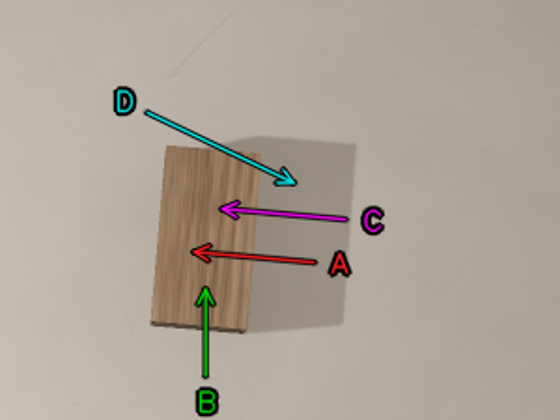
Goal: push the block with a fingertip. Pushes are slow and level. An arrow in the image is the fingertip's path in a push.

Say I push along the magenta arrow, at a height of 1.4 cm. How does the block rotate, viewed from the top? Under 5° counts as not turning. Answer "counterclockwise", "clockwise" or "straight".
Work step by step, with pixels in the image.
The push goes from [346, 219] to [222, 208].
In the image, it goes mostly left.
The center of mass is at [205, 240].
The push's line passes above the center of mass.
Pushing left, above the center of mass, turns it counterclockwise.
Answer: counterclockwise
